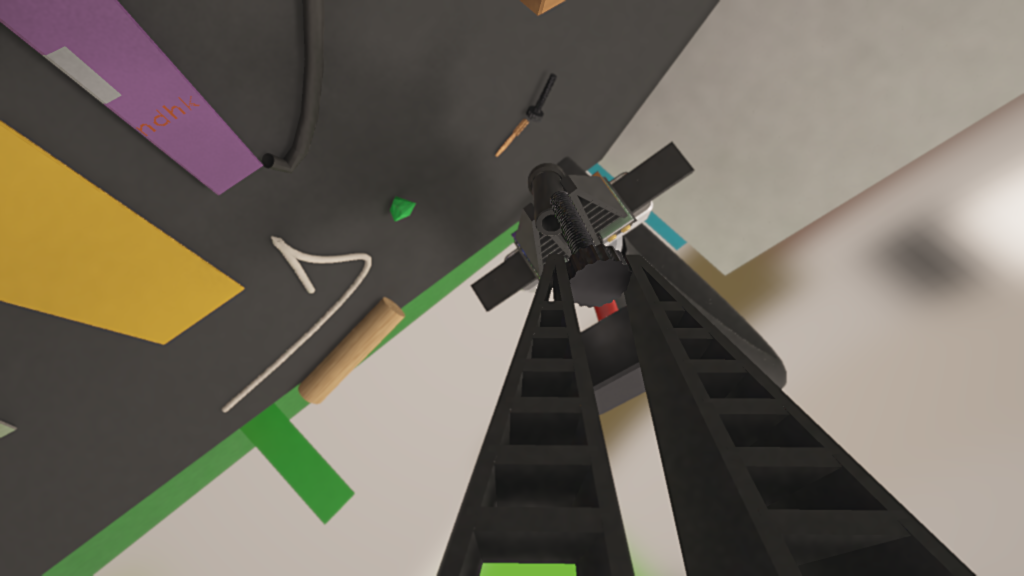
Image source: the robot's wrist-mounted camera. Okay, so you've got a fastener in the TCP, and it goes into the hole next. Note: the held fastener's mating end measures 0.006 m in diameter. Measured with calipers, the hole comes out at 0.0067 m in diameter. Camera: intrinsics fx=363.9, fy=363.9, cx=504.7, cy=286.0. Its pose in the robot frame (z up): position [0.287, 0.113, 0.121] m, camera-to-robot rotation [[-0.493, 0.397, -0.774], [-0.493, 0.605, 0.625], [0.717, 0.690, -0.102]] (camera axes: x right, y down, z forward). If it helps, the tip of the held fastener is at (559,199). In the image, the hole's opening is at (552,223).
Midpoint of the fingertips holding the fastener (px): (592,263)
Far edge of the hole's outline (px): (553,231)
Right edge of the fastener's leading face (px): (569,196)
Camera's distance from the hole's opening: 11.8 cm
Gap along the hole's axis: 2.9 mm
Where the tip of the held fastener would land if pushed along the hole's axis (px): (558,194)
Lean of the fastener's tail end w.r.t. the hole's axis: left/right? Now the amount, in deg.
8 deg right
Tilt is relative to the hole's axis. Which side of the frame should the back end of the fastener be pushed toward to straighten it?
Left
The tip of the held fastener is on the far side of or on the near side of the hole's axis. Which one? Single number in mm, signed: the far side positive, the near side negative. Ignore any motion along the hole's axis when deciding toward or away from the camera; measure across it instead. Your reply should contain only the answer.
-10.0
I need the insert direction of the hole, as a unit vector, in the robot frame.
[-0.83, 0.00, -0.56]
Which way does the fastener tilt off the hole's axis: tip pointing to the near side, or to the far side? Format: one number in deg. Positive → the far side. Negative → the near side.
1
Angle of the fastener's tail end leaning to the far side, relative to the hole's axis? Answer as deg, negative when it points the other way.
-1
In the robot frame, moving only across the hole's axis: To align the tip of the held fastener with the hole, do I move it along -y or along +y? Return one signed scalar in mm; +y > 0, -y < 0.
9.6
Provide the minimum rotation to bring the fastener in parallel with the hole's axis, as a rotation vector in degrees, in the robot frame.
[-3, 6, 5]
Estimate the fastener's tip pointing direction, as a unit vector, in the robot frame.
[-0.77, 0.10, -0.63]
